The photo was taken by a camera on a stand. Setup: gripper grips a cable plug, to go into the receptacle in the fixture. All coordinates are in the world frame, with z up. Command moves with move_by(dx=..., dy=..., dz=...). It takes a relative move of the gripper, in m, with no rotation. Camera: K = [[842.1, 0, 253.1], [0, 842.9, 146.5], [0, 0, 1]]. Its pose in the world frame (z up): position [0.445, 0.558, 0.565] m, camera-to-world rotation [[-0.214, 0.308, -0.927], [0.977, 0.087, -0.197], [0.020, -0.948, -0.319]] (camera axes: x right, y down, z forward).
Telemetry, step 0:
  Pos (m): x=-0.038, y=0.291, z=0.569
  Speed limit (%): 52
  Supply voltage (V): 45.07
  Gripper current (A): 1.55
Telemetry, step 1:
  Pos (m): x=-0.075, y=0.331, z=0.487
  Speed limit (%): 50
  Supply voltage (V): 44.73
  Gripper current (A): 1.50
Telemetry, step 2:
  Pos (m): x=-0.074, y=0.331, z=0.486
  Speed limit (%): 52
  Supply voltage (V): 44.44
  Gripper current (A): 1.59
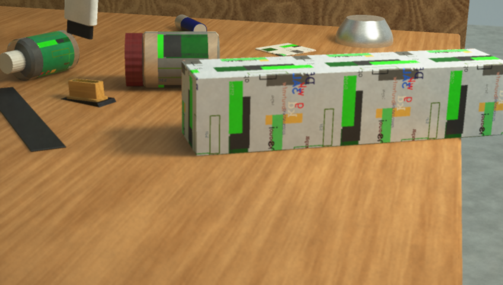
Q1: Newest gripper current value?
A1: 1.59 A
